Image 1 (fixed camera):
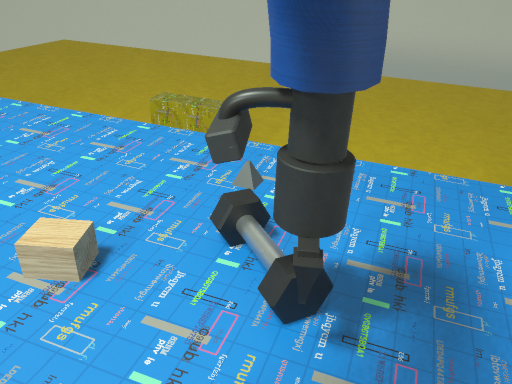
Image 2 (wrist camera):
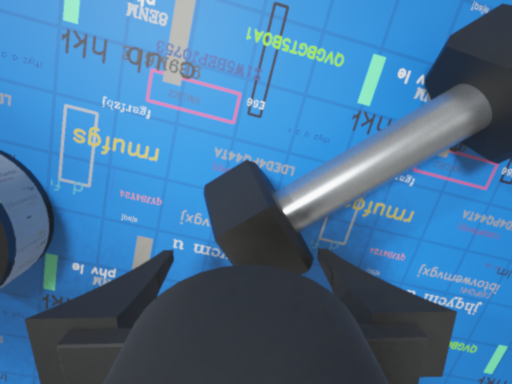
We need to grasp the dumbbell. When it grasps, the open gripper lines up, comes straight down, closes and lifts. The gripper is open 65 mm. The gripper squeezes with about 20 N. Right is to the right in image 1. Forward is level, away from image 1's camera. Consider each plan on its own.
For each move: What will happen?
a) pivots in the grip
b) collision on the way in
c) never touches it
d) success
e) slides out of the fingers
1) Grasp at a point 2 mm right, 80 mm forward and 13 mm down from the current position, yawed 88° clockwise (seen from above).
b
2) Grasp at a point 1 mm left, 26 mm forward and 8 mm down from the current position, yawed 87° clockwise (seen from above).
e
